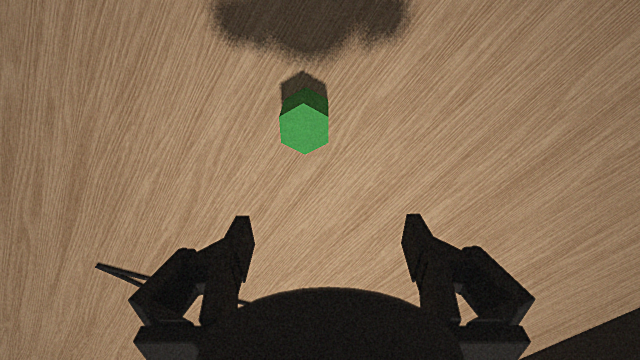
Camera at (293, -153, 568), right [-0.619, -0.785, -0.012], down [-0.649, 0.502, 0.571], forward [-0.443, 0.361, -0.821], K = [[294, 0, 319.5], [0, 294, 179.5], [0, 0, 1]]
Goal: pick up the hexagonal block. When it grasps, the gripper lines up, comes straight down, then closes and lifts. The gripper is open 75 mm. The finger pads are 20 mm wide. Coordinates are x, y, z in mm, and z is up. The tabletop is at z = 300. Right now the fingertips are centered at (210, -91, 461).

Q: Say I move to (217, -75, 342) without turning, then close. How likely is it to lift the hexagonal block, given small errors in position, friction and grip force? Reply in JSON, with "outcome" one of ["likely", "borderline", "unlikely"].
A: {"outcome": "borderline"}

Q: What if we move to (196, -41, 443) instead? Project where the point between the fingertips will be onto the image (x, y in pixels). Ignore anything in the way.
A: (277, 257)

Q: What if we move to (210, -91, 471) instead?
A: (327, 243)

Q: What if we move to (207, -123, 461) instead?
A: (385, 203)

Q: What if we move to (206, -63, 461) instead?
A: (291, 257)
